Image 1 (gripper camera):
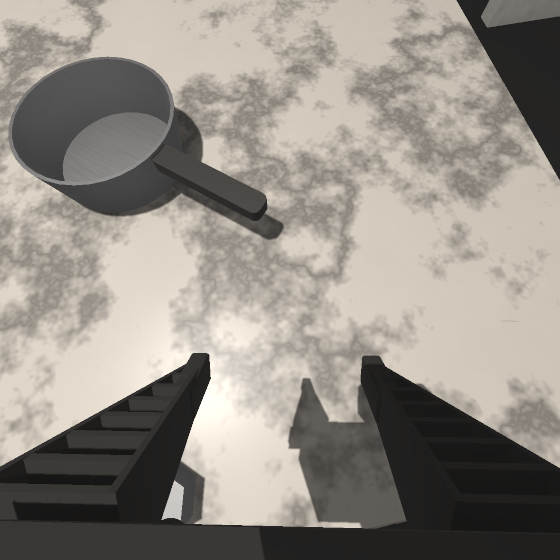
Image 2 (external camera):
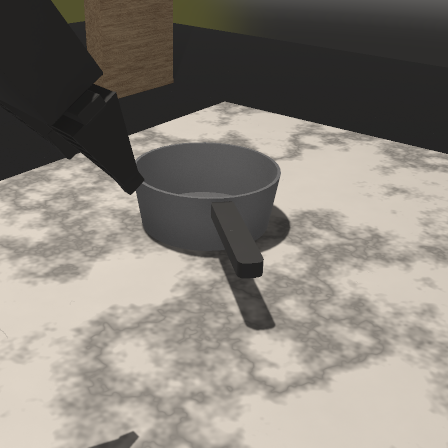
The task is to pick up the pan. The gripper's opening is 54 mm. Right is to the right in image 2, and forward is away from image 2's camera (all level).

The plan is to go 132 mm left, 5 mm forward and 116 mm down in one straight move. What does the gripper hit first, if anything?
Nothing
